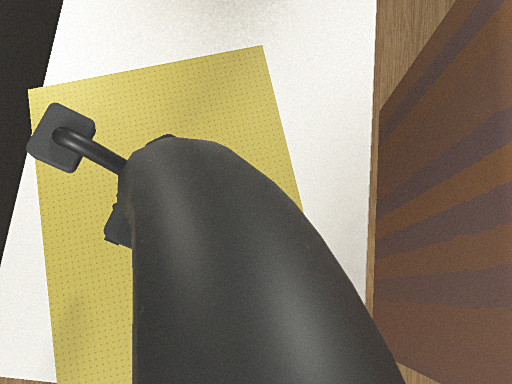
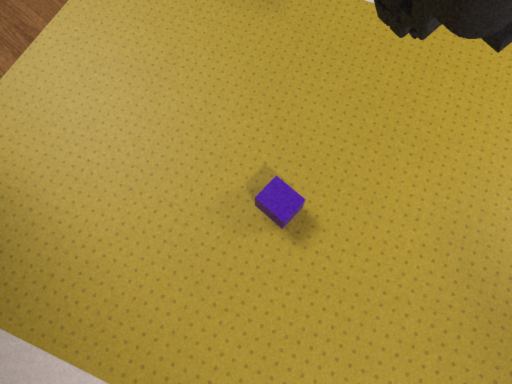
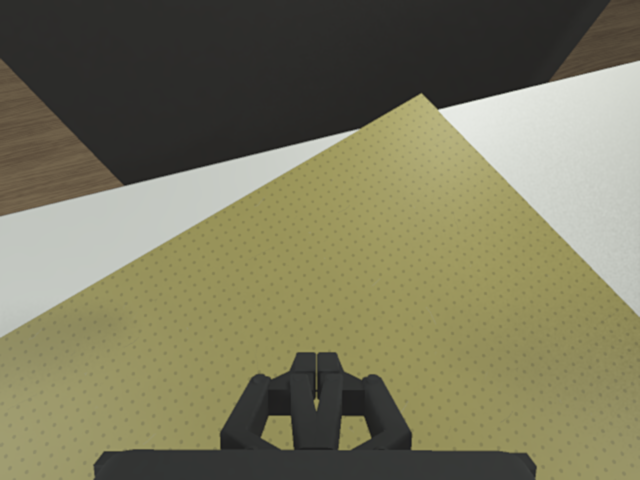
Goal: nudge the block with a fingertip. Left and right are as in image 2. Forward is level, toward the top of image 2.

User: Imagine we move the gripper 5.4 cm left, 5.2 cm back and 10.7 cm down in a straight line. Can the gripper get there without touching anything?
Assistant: No
